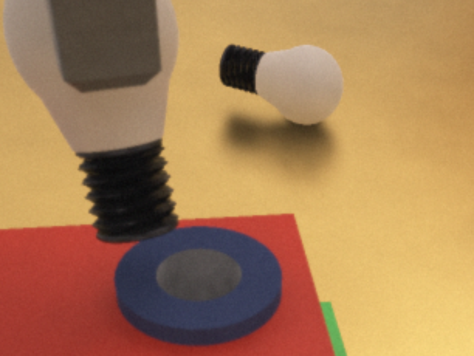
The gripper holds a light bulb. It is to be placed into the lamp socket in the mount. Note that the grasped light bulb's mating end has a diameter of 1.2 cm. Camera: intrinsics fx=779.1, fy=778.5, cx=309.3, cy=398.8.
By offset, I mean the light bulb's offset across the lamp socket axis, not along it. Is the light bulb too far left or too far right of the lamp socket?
left
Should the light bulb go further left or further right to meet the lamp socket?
right
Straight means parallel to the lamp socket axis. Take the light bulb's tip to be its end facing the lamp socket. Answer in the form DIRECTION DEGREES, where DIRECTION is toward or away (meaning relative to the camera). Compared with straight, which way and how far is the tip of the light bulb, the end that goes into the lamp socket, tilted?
toward 21
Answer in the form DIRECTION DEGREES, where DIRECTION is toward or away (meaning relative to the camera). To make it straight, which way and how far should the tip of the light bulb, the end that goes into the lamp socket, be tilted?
away 21
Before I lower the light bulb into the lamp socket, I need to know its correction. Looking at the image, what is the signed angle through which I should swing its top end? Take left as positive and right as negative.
-7°
